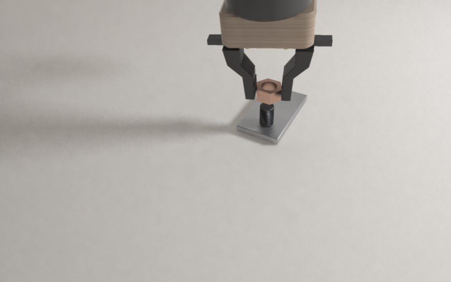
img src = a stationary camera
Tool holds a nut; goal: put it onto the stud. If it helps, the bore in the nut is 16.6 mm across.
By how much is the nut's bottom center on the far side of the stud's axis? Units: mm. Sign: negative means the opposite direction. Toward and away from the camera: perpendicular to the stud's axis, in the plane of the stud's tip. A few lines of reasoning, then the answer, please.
Bottom at (268, 96), stud at (267, 105)
Gap along the axis ≈ 10.9 mm
Pushed straight on, it lands at (267, 104)
Its miss has a component of 1.0 px away from the camera
Scale that way ≈ 0.57 px/mm
Offset = 1.0 / 0.57 = 1.8 mm
So: +1.8

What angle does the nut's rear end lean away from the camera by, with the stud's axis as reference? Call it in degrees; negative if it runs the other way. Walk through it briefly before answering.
Bottom at (268, 96)
10 mm back along its center line: (268, 88)
If it were straight, that would be at (268, 89)
The difference has a component of 0.2 px away from the camera
At about 0.56 px/mm, that's 0.2 / 0.56 = 0.4 mm
Its rear end leans asin(0.4 / 10) = 2° that way, so its bottom points towards the camera
So: +2

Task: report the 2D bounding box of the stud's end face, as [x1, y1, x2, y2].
[260, 101, 273, 110]

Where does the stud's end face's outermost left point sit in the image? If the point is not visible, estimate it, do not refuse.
(260, 105)

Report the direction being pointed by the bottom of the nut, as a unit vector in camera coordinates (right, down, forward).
[0.00, 0.75, 0.66]

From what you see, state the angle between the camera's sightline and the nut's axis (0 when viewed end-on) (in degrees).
56 degrees
